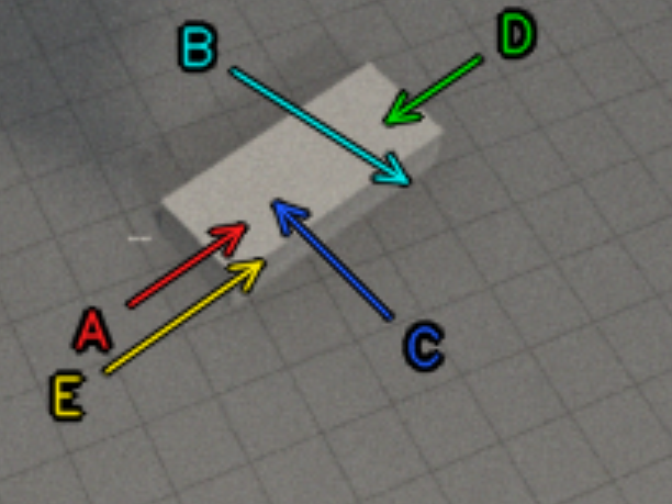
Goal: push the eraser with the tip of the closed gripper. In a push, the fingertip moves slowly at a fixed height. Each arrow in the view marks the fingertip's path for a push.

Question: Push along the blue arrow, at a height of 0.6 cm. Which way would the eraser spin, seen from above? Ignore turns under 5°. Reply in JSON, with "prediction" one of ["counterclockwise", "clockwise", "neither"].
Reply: {"prediction": "clockwise"}
